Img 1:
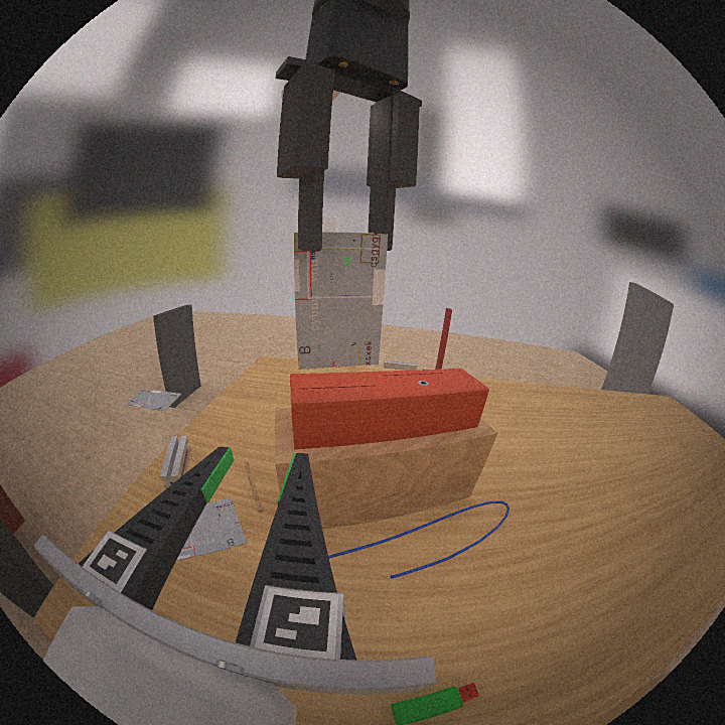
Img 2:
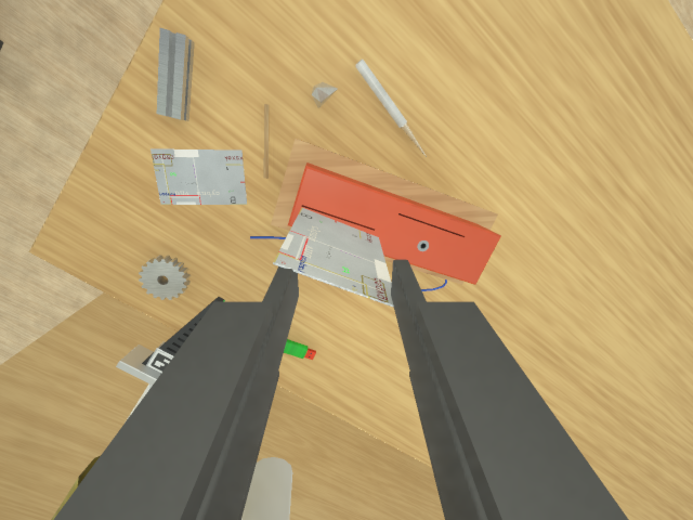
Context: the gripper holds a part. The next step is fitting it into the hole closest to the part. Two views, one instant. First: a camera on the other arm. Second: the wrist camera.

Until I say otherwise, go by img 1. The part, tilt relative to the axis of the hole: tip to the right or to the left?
Right

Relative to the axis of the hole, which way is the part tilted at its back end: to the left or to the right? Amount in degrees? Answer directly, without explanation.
Left, 3°
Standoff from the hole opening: 15 mm
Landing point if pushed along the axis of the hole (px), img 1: (338, 387)
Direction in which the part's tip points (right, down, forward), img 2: [0.00, -0.40, 0.92]
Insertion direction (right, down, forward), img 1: [-0.09, 0.93, 0.37]
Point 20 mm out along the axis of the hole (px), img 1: (339, 360)
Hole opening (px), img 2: (339, 218)

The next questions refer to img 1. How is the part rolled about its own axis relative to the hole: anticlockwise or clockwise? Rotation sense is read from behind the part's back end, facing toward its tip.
Clockwise
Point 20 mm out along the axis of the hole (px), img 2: (341, 224)
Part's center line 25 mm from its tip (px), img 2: (340, 236)
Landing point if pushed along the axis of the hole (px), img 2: (339, 218)

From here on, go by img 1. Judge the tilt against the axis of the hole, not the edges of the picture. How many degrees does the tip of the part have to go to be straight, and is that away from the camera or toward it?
6°, toward the camera

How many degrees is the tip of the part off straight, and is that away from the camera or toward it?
6°, away from the camera
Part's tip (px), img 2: (340, 223)
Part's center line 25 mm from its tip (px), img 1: (339, 331)
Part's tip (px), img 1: (339, 366)

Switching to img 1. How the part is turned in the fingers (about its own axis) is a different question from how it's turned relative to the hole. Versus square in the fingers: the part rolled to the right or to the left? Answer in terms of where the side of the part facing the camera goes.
Left
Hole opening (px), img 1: (338, 387)
